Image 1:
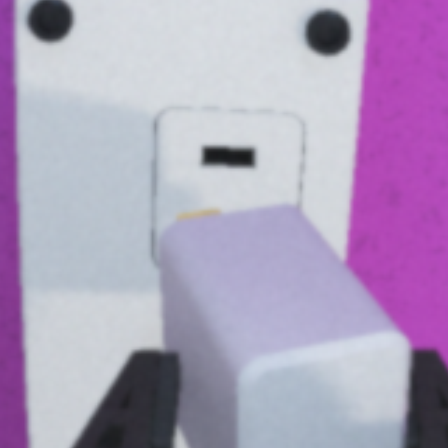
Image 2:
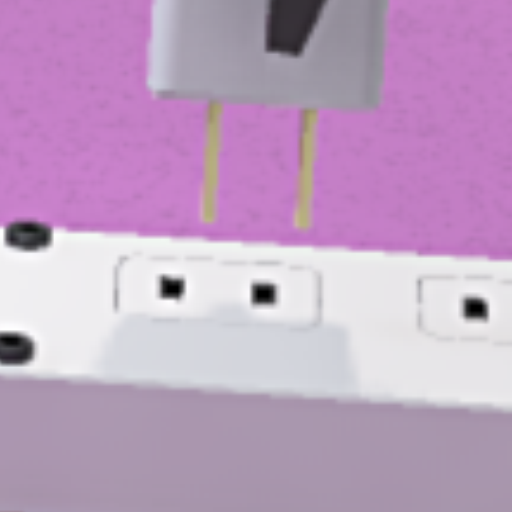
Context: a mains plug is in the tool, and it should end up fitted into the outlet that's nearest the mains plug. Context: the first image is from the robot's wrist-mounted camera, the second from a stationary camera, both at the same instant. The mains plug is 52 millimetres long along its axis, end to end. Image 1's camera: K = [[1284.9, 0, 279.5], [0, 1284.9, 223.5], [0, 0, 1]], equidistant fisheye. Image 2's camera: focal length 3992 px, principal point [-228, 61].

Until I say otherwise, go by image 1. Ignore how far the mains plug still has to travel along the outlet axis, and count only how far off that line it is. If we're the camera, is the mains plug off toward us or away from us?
away from us
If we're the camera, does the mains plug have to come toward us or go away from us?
toward us
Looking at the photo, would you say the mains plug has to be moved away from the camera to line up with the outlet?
No
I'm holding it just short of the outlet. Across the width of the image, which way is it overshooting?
To the left.
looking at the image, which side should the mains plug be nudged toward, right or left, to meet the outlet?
right
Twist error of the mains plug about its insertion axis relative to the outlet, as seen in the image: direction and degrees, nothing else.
counterclockwise 4°
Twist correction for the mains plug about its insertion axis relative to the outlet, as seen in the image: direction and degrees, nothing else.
clockwise 4°
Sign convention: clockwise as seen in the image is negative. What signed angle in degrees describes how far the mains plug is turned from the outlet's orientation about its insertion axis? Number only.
4
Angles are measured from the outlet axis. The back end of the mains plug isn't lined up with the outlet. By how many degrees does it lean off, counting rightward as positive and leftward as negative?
+19°
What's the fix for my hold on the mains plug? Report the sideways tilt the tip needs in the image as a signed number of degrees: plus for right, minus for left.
19°
